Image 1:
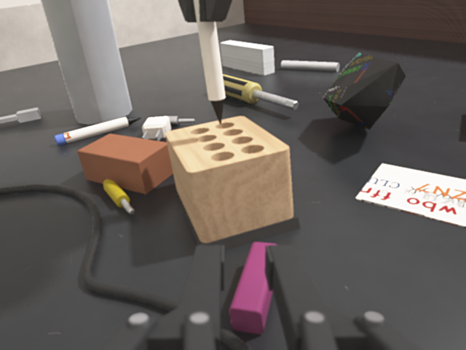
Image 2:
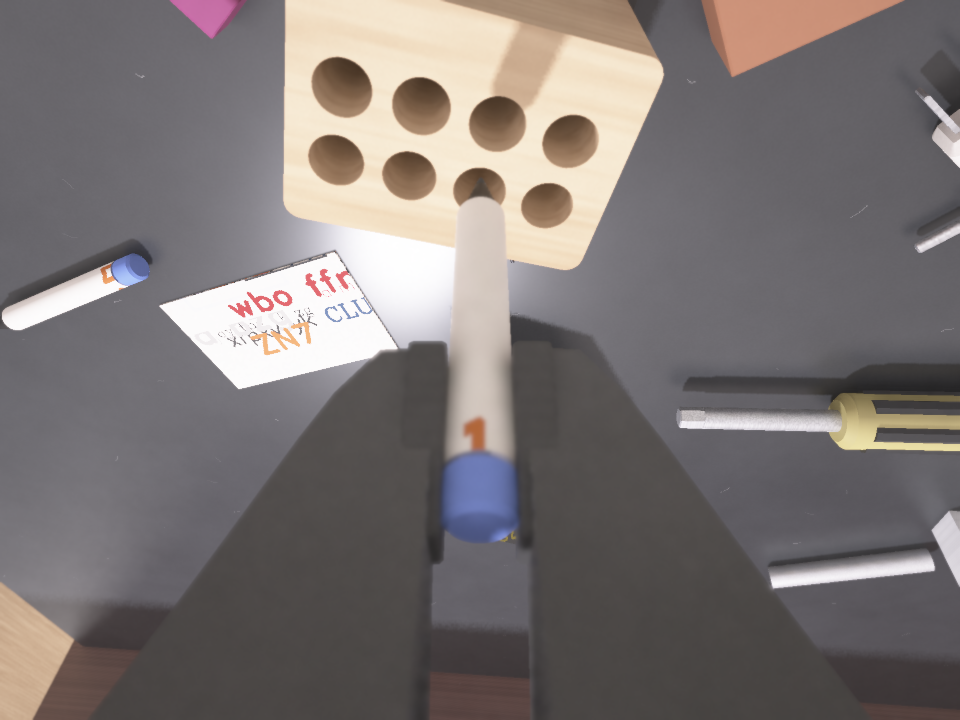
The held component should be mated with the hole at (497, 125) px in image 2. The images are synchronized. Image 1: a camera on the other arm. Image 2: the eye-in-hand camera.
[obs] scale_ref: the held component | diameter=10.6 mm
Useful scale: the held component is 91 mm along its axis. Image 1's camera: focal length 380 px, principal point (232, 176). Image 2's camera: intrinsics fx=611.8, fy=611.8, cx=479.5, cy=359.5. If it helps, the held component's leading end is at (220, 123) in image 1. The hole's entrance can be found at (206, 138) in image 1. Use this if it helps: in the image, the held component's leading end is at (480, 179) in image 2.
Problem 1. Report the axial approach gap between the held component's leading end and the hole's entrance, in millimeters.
8.0

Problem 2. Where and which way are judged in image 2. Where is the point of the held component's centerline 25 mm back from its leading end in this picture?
(480, 241)

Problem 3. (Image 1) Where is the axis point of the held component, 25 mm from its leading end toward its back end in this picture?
(214, 84)

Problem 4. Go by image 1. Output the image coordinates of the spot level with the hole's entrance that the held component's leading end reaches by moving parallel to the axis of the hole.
(222, 135)

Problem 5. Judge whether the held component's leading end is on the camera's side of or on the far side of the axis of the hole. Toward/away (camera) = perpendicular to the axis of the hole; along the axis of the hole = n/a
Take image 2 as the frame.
Far side

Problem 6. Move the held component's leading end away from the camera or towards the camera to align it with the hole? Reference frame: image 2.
Towards

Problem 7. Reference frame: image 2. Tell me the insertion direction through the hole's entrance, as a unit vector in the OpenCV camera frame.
[0.00, -0.72, 0.69]

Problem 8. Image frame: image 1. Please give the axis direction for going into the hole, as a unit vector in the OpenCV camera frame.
[0.12, 0.90, 0.42]

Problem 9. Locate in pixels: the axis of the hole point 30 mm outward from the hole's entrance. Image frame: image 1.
(199, 92)

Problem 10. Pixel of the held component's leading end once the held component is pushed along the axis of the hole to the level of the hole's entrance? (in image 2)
(480, 162)

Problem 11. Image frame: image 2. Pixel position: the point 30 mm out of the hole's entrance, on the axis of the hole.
(500, 193)

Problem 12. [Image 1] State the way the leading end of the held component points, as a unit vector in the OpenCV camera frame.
[0.12, 0.90, 0.42]
